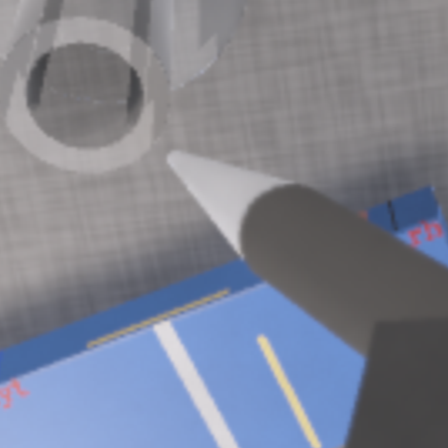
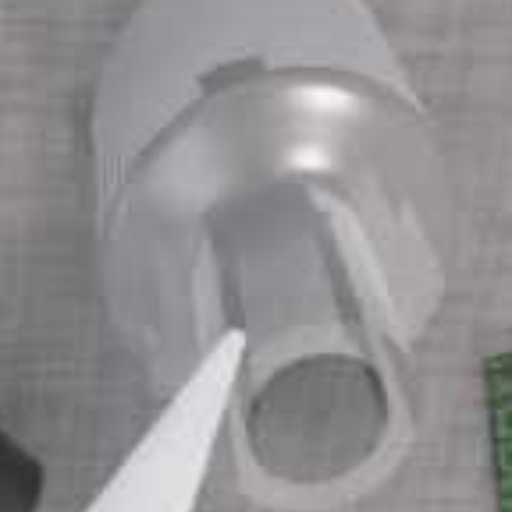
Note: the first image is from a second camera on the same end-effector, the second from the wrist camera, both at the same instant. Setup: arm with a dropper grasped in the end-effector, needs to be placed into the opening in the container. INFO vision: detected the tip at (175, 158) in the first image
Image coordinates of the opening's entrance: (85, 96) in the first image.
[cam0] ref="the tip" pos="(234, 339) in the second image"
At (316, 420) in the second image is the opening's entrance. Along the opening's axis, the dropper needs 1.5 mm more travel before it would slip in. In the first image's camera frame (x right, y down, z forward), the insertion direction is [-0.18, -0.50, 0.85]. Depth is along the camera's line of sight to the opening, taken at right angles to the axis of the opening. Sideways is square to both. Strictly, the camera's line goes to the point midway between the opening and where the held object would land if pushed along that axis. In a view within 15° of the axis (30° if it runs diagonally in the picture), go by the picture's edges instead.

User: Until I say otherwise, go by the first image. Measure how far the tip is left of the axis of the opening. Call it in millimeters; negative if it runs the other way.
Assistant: -11.3

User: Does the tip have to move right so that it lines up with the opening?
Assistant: No

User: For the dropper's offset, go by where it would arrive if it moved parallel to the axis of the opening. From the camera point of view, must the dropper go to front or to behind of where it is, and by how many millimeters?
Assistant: To front, 6.1 mm

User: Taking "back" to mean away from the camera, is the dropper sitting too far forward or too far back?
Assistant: too far back

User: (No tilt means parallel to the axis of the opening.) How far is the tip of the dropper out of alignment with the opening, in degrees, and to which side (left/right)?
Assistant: 15 degrees, left

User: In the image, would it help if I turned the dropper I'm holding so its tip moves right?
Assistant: Yes

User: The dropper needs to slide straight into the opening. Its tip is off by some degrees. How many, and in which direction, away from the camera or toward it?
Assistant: 15 degrees, away from the camera.

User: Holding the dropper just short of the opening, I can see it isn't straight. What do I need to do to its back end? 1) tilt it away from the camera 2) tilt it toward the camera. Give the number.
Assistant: 1
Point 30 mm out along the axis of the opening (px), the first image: (67, 206)
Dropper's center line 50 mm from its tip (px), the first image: (318, 254)
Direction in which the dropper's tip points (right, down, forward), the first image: [-0.46, -0.27, 0.84]
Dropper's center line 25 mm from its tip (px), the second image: (156, 486)
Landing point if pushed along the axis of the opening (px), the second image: (233, 333)
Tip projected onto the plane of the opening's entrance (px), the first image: (175, 153)

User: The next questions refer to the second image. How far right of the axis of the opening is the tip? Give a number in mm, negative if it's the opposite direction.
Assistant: -5.7
